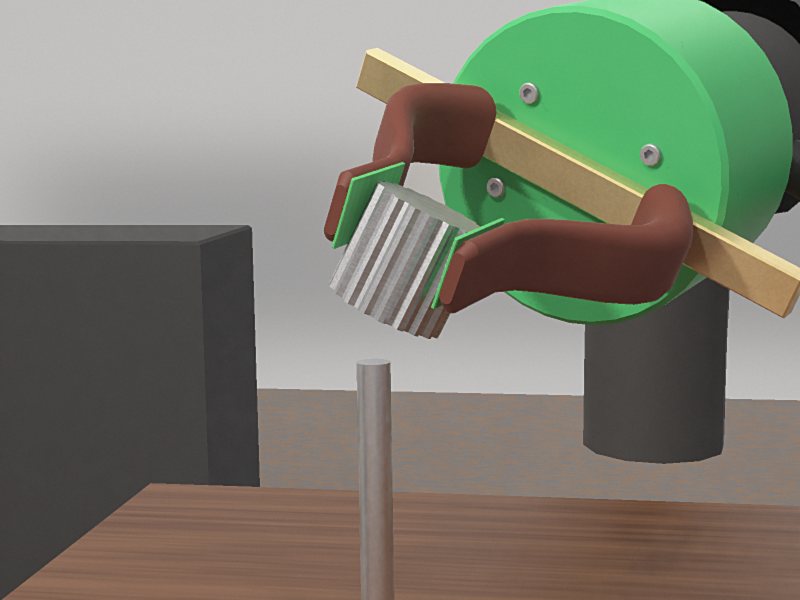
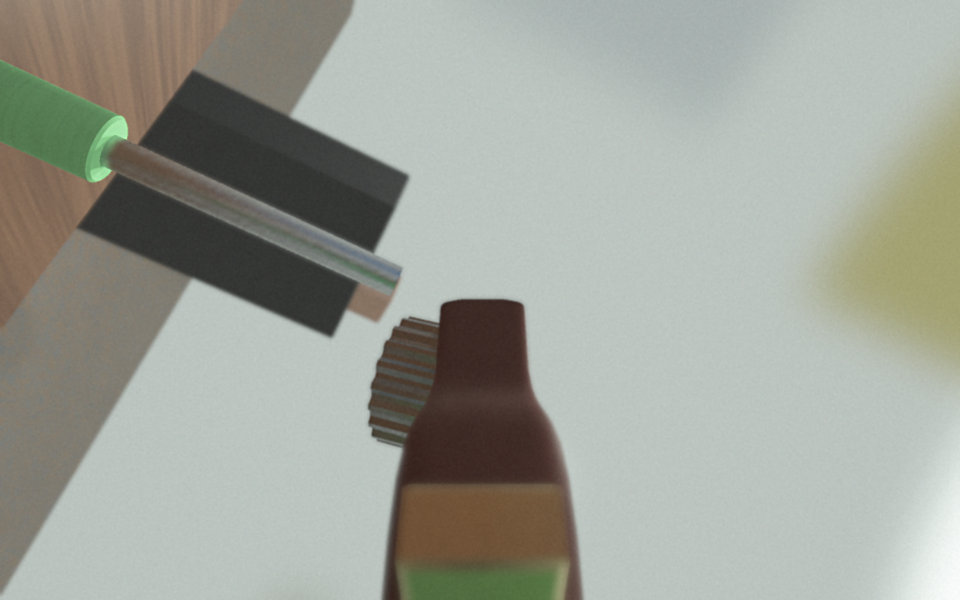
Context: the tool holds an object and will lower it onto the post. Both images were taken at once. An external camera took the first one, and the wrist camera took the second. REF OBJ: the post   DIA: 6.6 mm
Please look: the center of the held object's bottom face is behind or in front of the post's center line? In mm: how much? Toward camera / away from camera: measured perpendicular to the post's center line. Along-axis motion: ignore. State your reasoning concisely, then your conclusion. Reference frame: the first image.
The first image: leading end at (384, 309), post at (373, 361)
The second image: leading end at (395, 378), post at (396, 281)
Let g be the gap along the axis, d the offset away from the first image's camera, and s the offset to the right in the first image
s ≈ 2.3 mm
In the first image it looks 10.7 mm out along the axis: 0.98 g + 0.19 d = 10.7
In the second image it looks 17.4 mm across the axis (down is positive): 0.96 d - 0.28 s = 17.4
Solving: g = 7.3 mm, d = 18.8 mm
So: 18.8 mm behind
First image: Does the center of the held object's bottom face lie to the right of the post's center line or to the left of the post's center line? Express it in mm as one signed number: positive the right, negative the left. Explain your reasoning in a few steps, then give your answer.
Leading end at (384, 309), post at (373, 361)
Gap along the axis ≈ 7.3 mm
Pushed straight on, it lands at (384, 344)
Its miss has a component of 11.7 px to the right
Scale that way ≈ 5.04 px/mm
Offset = 11.7 / 5.04 = 2.3 mm
So: 2.3
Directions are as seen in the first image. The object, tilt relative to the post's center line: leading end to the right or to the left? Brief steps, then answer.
Leading end at (384, 309)
20 mm back along its center line: (427, 222)
If it were straight, that would be at (382, 211)
The difference has a component of 44.1 px to the right
At about 4.95 px/mm, that's 44.1 / 4.95 = 8.9 mm
Its tail end leans asin(8.9 / 20) = 26° that way, so its leading end points to the left
So: left
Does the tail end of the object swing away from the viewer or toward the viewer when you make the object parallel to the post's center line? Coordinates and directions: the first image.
away
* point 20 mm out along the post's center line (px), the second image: (483, 321)
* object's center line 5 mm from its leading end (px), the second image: (419, 384)
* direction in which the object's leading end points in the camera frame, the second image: [-0.95, -0.20, 0.24]
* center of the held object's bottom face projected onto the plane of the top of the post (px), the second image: (361, 363)
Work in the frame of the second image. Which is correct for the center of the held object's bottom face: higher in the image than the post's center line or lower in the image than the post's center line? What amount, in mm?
17.8 mm lower
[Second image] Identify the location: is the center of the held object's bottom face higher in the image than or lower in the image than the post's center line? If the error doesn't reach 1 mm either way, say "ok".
lower
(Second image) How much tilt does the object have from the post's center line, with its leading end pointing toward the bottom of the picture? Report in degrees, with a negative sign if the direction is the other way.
10
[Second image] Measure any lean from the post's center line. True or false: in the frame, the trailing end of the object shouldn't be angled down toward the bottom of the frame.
False
